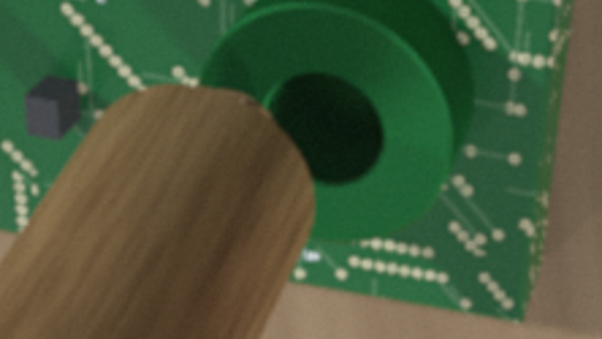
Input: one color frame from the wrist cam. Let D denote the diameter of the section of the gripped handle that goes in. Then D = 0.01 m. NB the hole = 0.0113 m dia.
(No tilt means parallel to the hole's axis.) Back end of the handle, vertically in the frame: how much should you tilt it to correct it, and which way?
2°, up

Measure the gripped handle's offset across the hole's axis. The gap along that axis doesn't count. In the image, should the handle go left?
No

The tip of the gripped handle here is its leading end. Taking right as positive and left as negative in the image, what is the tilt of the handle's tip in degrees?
-3°

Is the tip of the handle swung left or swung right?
It's swung left.

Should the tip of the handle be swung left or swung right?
It should be swung right.
